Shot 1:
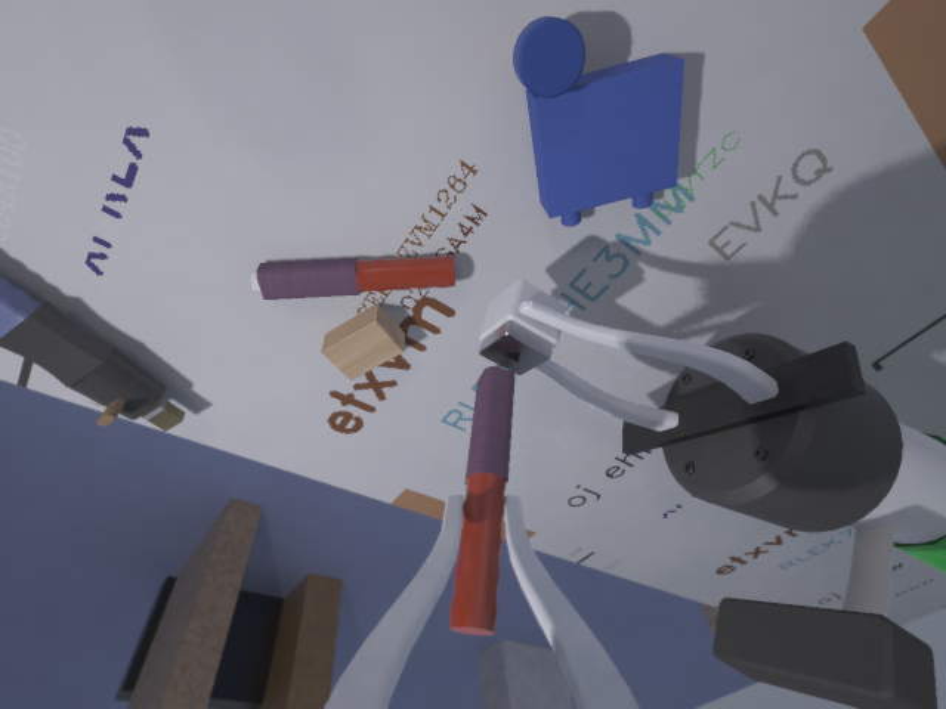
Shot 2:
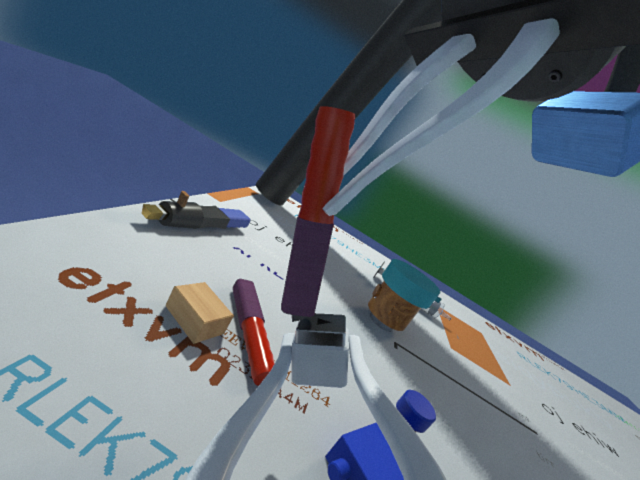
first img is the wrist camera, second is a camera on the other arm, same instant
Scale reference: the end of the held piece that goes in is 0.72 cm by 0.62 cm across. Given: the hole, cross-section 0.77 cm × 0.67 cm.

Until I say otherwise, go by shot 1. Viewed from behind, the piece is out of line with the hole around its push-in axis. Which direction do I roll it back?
Clockwise
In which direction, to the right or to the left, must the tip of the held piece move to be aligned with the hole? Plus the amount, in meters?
right, 0.0047 m
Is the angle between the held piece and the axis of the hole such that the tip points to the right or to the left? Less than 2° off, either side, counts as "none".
left
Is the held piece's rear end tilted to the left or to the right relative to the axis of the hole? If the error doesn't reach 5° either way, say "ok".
right
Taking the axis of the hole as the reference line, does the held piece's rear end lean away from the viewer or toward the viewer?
toward
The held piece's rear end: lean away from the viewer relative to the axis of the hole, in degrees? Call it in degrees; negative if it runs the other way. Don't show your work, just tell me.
-7
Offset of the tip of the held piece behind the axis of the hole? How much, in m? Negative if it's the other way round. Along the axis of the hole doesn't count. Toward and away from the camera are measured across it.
0.0107
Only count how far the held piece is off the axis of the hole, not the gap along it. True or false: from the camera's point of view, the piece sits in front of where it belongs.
False
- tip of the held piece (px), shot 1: (497, 368)
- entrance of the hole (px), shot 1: (513, 356)
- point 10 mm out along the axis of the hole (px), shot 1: (507, 380)
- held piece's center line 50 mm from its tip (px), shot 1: (484, 496)
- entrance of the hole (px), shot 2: (322, 321)
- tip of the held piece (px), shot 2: (295, 319)
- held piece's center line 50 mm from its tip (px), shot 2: (317, 208)
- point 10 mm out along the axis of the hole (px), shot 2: (322, 299)
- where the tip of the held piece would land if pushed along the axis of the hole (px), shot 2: (295, 320)
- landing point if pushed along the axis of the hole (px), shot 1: (497, 366)
